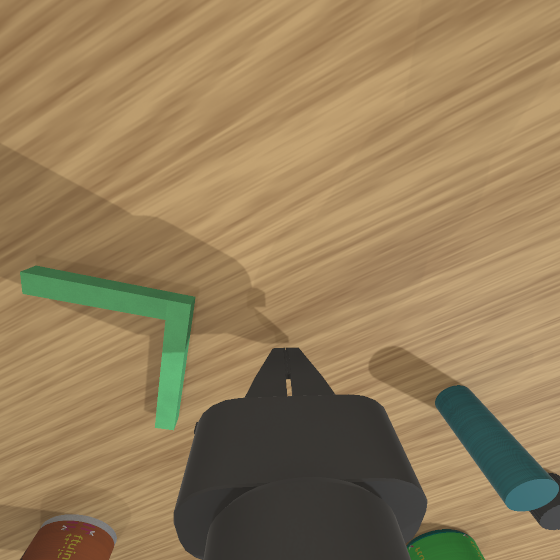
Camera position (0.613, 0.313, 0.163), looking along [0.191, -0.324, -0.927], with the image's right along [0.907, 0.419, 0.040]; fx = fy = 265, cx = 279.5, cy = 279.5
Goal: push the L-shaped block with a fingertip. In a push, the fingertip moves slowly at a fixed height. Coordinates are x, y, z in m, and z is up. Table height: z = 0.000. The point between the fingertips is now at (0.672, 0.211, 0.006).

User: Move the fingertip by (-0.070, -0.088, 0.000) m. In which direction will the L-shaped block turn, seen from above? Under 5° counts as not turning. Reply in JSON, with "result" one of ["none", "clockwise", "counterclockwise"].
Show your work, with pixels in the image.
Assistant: The push goes from (285, 349) to (155, 407).
In the image, it goes mostly left.
The center of mass is at (145, 337).
The push's line passes below the center of mass.
Pushing left, below the center of mass, turns it clockwise.
Answer: {"result": "clockwise"}
